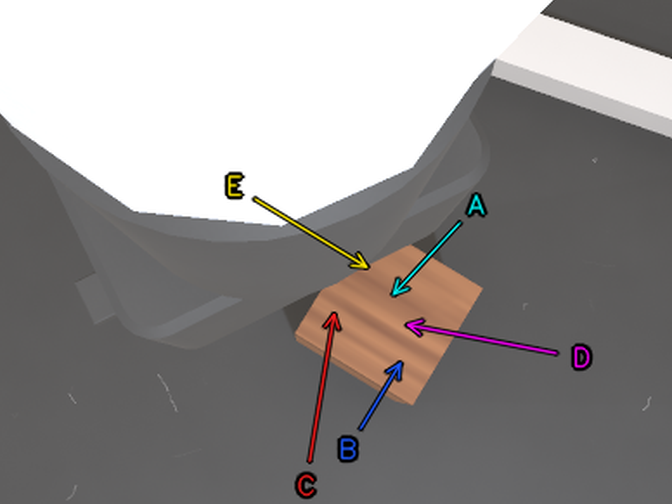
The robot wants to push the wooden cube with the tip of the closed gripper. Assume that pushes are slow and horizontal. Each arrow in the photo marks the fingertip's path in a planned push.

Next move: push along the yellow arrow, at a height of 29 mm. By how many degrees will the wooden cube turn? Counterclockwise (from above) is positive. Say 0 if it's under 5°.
-20
